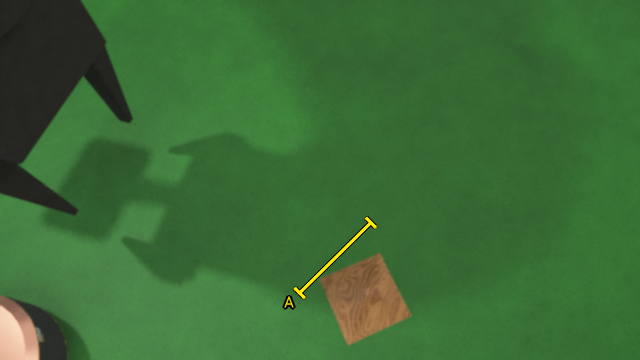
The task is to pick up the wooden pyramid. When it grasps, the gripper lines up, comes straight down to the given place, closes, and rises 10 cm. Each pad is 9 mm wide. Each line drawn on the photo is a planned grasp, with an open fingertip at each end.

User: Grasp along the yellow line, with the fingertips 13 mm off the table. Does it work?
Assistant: No

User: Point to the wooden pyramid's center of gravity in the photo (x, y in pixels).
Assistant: (365, 295)
